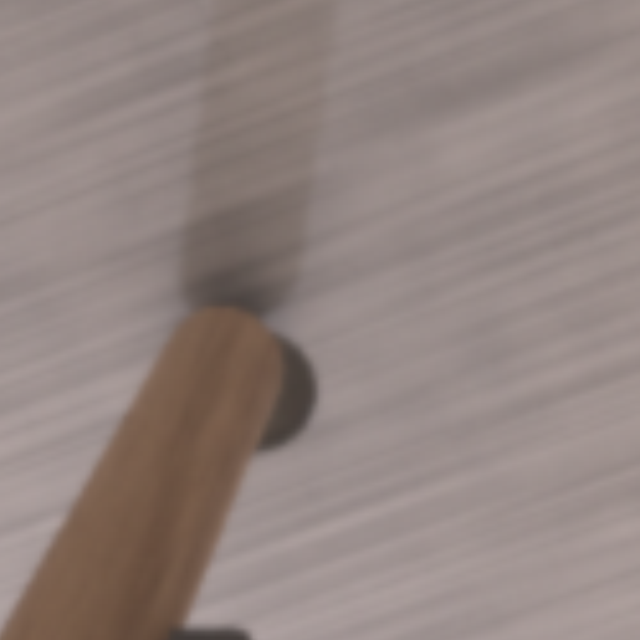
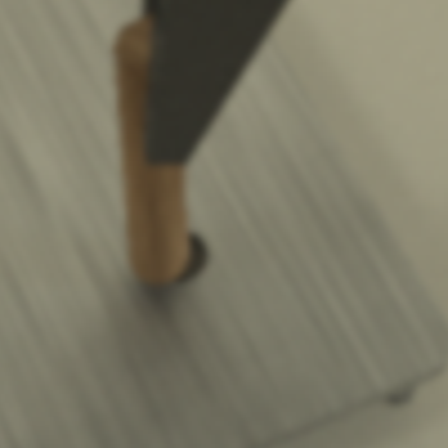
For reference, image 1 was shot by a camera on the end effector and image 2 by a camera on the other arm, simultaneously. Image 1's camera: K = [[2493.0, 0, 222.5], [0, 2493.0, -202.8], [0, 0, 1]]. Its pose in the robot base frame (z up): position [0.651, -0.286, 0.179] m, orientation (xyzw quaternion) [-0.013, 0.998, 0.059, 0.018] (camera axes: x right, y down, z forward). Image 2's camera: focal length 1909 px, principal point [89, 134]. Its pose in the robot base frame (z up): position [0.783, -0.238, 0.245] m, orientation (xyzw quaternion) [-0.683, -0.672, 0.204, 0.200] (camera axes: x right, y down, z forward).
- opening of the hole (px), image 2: [176, 255]
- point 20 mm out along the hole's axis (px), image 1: [244, 509]
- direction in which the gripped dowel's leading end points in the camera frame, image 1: [0.15, -0.08, 0.99]
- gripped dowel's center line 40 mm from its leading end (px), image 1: [107, 604]
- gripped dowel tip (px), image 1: [222, 366]
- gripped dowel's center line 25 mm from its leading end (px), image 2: [154, 176]
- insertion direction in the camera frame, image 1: [0.04, -0.12, 0.99]

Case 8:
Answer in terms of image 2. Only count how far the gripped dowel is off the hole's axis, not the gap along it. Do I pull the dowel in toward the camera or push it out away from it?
Push it out away from the camera, 2.2 mm.

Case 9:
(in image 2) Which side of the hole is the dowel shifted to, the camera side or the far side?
The camera side, 2.2 mm.
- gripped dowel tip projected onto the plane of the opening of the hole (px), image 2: [157, 268]

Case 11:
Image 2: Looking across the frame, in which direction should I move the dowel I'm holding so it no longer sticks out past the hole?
To the right.

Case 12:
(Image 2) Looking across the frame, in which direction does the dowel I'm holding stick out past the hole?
To the left.

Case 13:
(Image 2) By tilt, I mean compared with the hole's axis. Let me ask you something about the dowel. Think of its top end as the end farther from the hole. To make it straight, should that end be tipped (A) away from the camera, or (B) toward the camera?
A
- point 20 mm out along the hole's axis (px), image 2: [181, 178]
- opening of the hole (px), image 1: [253, 390]
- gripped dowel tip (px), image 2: [157, 256]
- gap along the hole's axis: 3.2 mm
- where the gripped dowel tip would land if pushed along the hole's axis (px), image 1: [224, 349]
